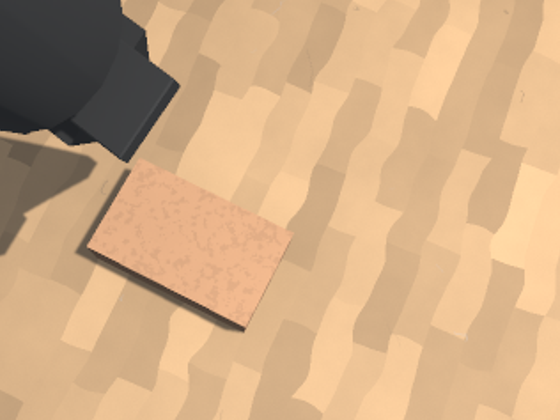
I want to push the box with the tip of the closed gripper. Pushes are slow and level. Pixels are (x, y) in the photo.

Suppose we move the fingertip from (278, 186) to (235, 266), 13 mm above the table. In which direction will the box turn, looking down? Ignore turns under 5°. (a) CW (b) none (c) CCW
a
